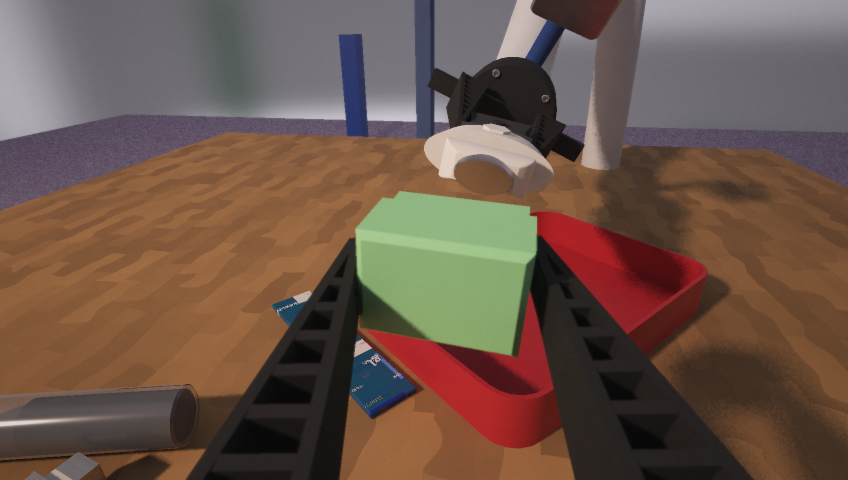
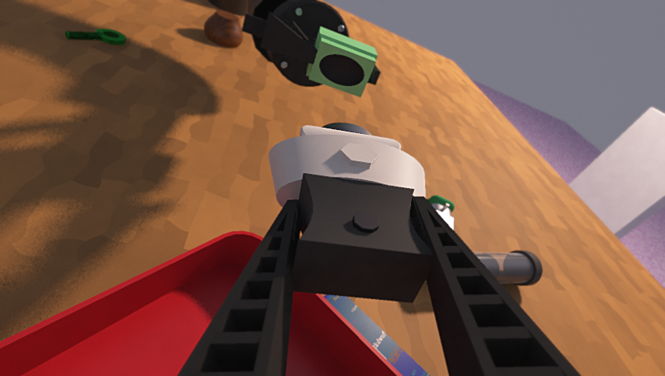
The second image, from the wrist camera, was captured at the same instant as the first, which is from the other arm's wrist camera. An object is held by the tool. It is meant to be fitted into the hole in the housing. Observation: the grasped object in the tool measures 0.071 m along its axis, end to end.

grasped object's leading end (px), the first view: (482, 178)
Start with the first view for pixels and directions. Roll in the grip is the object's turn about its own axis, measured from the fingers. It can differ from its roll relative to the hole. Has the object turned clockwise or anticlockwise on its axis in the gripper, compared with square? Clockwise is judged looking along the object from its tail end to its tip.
clockwise
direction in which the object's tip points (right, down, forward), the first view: [-0.22, 0.44, -0.87]
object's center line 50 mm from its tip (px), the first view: (492, 145)
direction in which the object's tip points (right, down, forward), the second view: [-0.03, -0.60, 0.80]
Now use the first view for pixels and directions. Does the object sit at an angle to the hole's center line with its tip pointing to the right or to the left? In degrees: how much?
right, 1 degree
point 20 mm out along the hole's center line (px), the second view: (343, 82)
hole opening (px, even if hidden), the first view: (459, 238)
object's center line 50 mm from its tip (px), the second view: (354, 218)
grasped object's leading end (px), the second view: (345, 137)
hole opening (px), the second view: (342, 70)
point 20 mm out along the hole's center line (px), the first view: (470, 208)
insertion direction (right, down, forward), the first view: [-0.23, 0.44, -0.87]
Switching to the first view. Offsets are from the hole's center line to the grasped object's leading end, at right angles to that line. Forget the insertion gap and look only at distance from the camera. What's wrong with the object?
Too far from the camera.
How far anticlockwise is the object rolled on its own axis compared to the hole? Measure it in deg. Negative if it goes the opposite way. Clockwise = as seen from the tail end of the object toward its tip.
9
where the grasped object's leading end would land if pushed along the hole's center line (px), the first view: (452, 260)
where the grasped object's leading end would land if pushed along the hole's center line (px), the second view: (340, 82)
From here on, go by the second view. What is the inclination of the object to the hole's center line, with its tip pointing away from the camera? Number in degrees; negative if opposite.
-1
